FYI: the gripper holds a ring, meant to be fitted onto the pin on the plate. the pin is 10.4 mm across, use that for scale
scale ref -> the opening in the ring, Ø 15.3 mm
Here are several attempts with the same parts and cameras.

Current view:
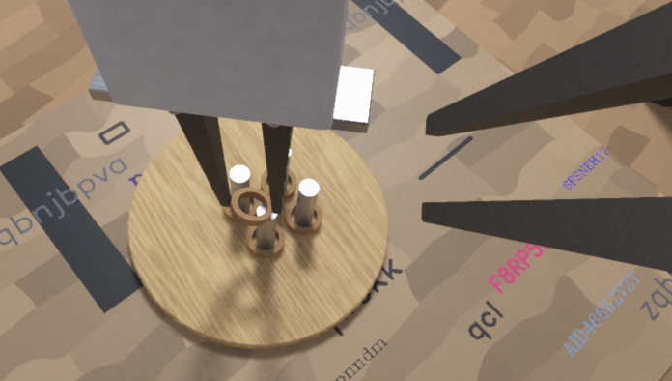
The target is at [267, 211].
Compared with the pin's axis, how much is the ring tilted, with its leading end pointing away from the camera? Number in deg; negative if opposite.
-12
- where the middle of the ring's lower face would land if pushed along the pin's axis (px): [250, 212]
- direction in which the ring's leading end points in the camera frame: [-0.26, 0.61, 0.75]

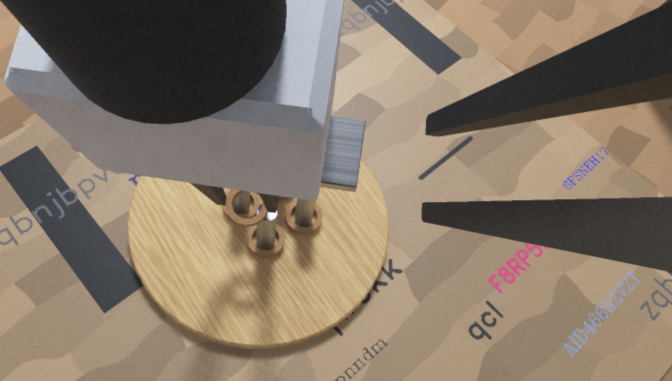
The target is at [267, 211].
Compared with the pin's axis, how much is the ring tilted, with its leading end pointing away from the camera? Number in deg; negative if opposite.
12
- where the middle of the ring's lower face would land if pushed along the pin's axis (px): [248, 208]
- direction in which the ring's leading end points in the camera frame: [0.02, 0.24, 0.97]

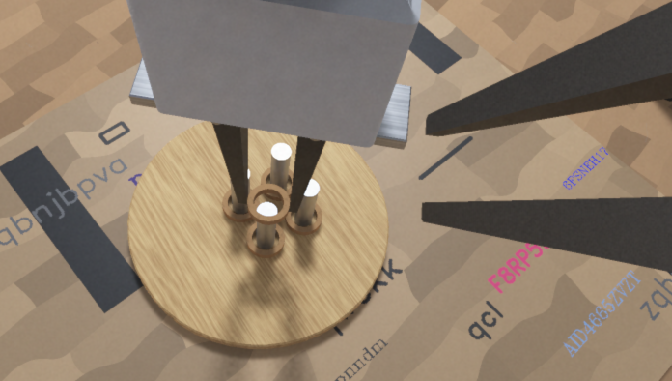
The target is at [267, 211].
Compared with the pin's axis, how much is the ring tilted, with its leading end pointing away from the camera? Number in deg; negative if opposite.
0
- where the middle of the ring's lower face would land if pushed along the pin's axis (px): [268, 206]
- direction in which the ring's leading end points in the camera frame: [-0.07, 0.45, 0.89]

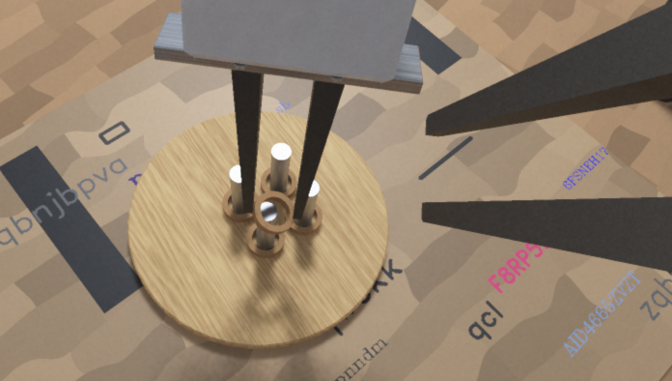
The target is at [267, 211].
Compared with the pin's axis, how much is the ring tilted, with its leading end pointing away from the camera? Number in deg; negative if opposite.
4
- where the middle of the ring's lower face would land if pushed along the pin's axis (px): [272, 217]
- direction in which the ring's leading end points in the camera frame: [-0.35, 0.35, 0.87]

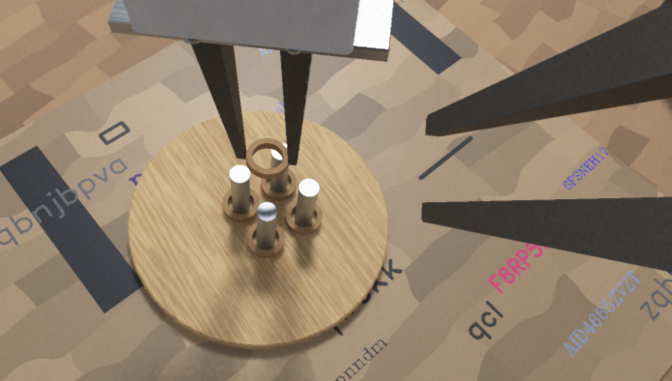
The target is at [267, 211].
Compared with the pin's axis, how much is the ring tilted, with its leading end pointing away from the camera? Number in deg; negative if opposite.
-2
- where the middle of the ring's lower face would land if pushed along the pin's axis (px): [266, 175]
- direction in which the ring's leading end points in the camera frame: [-0.11, 0.47, 0.87]

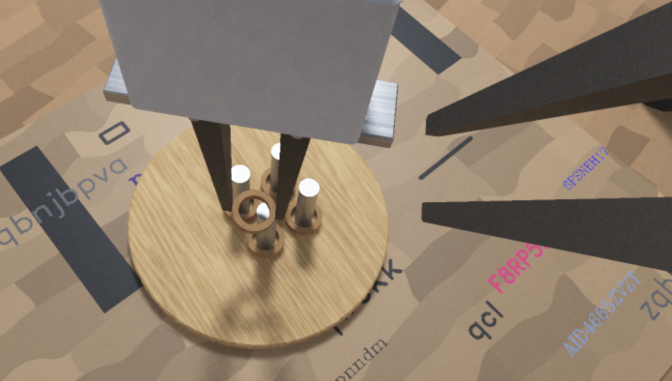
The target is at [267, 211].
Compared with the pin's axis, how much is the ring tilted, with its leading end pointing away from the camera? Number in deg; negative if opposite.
6
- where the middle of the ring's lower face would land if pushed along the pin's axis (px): [253, 219]
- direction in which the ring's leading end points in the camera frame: [-0.13, 0.34, 0.93]

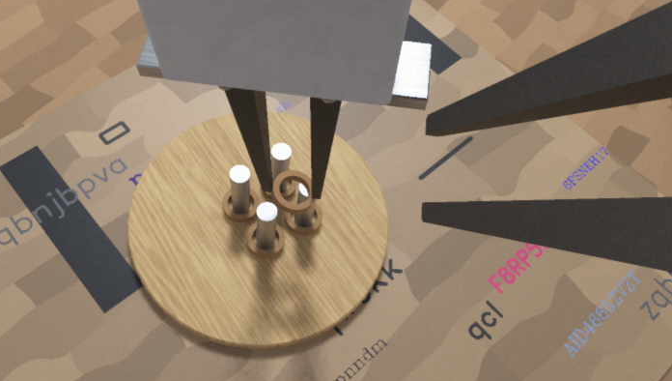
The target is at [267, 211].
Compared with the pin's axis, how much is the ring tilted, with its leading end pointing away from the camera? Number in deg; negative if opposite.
0
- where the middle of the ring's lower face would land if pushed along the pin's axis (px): [290, 206]
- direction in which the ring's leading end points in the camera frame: [-0.24, 0.42, 0.88]
